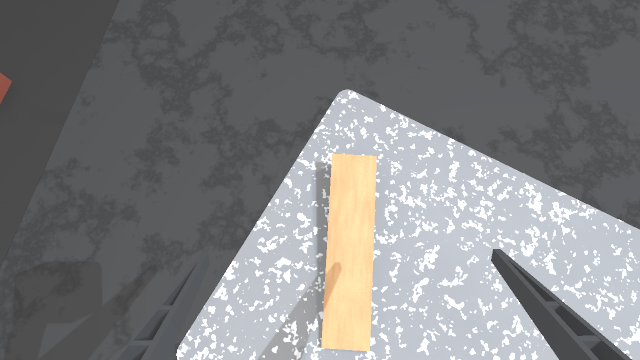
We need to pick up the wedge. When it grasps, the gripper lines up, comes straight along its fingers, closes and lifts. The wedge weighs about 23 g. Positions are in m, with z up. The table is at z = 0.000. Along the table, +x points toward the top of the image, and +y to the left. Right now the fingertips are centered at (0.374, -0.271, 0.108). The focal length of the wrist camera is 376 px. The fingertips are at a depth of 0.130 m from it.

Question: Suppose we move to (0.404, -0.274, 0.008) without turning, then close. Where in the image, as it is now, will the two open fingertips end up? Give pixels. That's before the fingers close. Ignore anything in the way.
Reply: (264, 229) and (421, 227)

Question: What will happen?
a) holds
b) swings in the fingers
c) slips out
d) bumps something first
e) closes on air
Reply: a

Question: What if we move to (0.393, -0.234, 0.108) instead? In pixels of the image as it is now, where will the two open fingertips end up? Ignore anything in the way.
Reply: (111, 205) and (381, 202)

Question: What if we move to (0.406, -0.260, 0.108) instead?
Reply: (187, 170) and (449, 167)

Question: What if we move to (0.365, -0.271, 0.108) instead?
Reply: (206, 285) and (495, 282)

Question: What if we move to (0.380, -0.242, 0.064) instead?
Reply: (173, 257) and (385, 254)
